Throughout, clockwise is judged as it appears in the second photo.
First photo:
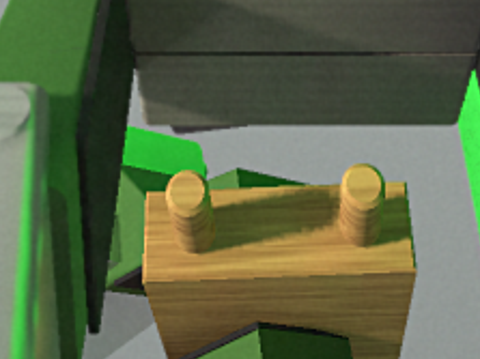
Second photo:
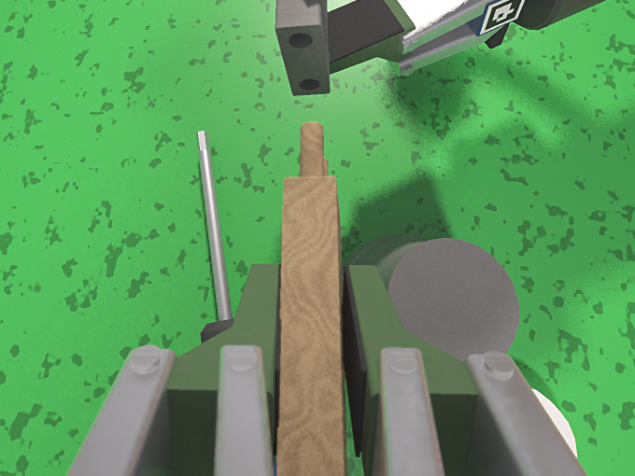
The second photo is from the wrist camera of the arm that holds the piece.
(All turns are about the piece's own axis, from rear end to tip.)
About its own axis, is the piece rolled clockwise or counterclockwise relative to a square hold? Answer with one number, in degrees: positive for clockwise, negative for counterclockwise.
-7
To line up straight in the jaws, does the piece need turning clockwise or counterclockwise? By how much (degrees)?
7° clockwise
